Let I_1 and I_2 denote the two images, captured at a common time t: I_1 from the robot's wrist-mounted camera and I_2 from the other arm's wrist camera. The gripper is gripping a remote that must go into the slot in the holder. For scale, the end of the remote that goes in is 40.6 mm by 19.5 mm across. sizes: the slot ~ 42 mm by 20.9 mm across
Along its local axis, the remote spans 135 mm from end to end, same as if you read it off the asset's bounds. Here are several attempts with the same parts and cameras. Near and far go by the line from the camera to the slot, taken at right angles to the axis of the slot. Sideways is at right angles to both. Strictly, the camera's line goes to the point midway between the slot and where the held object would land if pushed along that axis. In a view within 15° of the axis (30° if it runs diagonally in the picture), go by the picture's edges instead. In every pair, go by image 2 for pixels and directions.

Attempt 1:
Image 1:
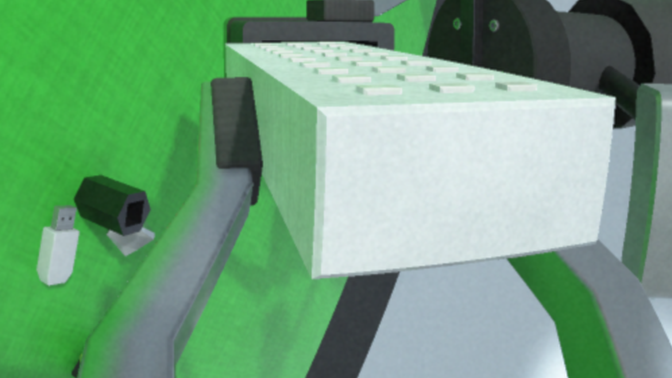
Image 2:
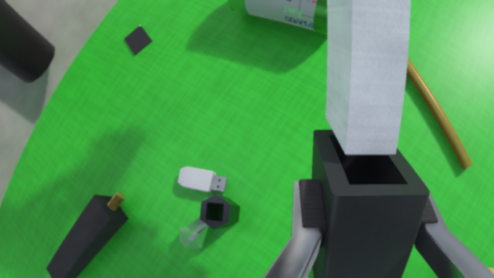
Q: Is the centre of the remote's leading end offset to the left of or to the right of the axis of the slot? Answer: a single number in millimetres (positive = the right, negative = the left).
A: -3.9
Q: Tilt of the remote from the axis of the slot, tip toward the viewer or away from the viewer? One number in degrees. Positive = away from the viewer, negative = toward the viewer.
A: 0
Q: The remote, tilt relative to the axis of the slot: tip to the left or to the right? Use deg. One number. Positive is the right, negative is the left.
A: 0

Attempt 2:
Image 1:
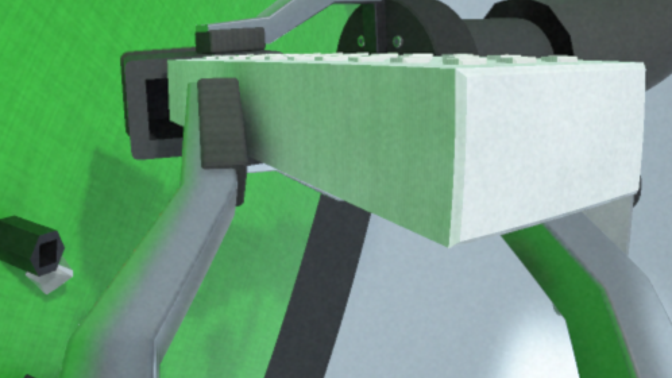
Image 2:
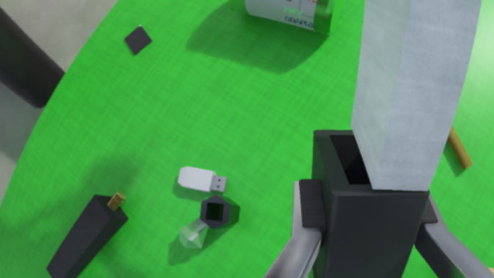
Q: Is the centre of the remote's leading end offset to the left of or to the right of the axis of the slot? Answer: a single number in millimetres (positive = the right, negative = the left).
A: 7.9
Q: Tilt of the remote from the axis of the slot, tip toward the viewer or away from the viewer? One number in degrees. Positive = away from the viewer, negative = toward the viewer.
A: 7
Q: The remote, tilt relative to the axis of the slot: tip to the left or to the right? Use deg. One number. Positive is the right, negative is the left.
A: -4

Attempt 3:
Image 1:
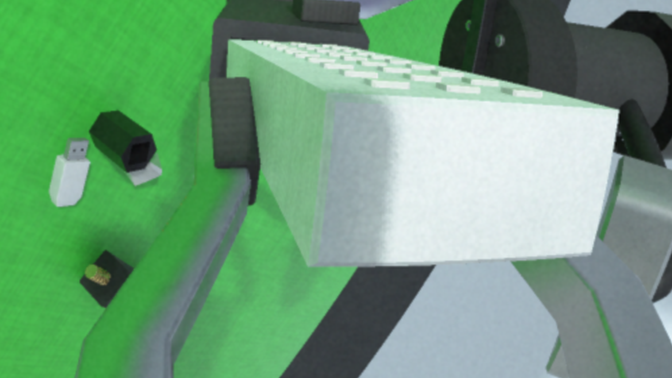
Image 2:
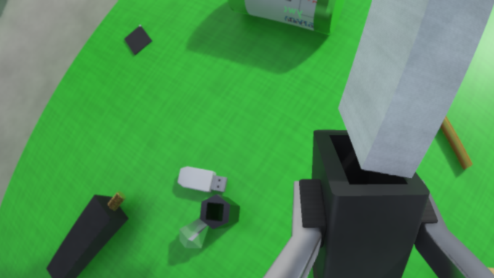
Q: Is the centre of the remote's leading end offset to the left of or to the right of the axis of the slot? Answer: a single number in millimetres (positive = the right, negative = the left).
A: 2.0
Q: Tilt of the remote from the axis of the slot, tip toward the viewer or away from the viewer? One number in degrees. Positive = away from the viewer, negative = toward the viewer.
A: 6
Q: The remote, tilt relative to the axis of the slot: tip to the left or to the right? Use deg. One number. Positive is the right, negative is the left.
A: -15

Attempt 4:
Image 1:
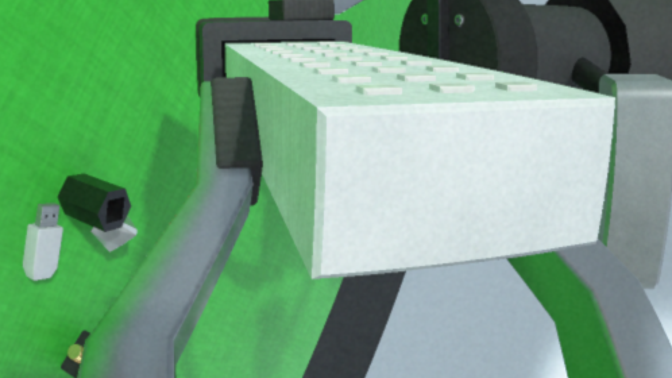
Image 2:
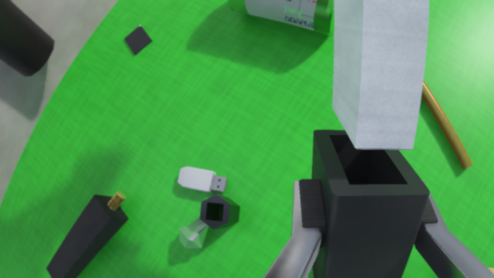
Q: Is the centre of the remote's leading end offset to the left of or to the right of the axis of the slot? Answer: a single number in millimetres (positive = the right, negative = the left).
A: 0.0
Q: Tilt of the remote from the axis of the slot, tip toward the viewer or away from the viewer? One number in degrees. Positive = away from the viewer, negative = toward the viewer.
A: 0
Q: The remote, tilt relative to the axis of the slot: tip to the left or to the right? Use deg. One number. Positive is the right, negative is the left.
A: 0

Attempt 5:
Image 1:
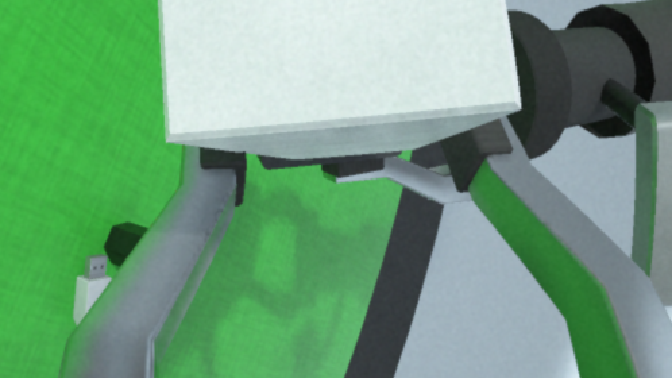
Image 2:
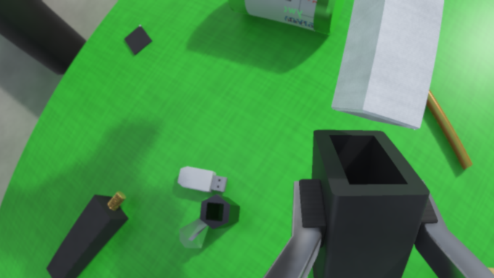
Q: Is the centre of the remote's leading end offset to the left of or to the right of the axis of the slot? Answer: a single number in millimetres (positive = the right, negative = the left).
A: 0.2
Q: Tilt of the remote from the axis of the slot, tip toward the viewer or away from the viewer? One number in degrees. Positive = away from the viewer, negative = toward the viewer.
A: -20
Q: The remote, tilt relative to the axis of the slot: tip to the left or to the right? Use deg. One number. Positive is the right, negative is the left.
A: -8

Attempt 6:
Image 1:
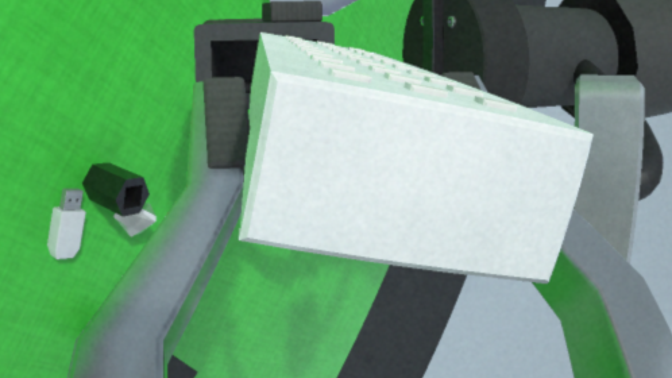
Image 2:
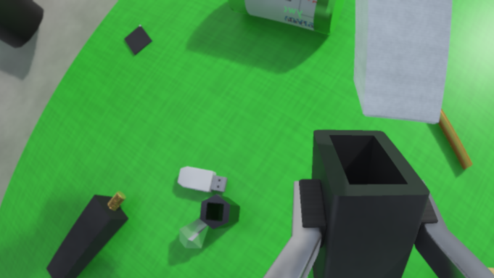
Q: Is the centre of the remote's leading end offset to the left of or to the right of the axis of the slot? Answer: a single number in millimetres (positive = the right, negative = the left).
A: 6.2
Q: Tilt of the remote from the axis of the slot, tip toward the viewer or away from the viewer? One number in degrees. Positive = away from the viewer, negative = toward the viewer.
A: 0
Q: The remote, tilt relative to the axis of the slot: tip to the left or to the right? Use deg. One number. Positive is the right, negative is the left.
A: 0
